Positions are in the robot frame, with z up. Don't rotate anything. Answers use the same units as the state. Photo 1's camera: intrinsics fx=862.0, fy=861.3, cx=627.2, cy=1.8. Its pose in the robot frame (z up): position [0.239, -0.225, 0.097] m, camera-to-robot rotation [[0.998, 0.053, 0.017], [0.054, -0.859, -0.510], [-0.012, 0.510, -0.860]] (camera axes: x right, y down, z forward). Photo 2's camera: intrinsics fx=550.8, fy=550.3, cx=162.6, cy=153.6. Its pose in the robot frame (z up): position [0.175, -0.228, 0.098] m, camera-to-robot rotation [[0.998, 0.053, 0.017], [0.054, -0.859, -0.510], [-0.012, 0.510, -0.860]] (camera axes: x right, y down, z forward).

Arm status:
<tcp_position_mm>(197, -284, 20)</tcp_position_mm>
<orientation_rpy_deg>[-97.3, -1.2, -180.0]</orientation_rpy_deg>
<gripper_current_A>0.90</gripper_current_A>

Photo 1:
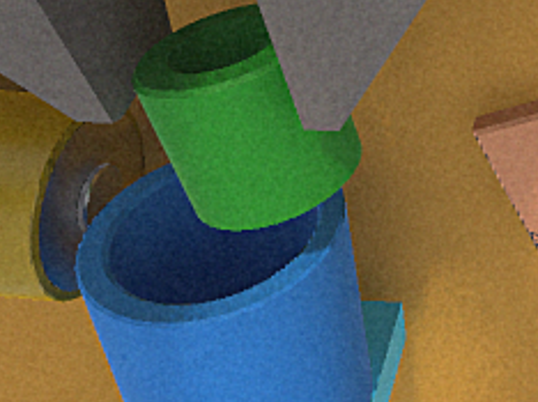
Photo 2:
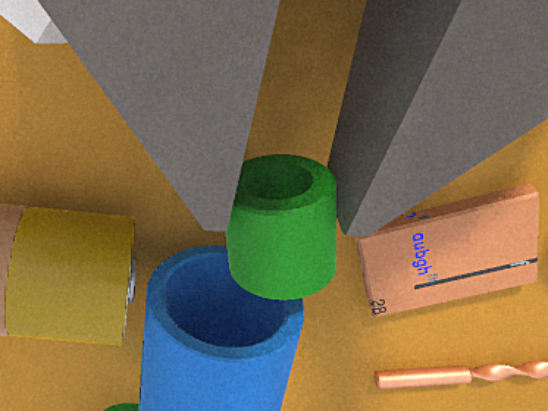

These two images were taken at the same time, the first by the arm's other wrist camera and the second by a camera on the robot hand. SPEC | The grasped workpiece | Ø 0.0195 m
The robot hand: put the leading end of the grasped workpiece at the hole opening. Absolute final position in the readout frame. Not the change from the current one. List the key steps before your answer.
Now at (197, -284, 20)
Move by (-10, -9, 0)
x: 197 - 10 = 187
y: -284 - 9 = -293
z: 20 + 0 = 20
=> (187, -293, 20)

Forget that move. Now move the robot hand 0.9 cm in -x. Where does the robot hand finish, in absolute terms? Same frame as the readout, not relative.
(188, -284, 20)

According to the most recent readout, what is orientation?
[-97.3, -1.2, -180.0]
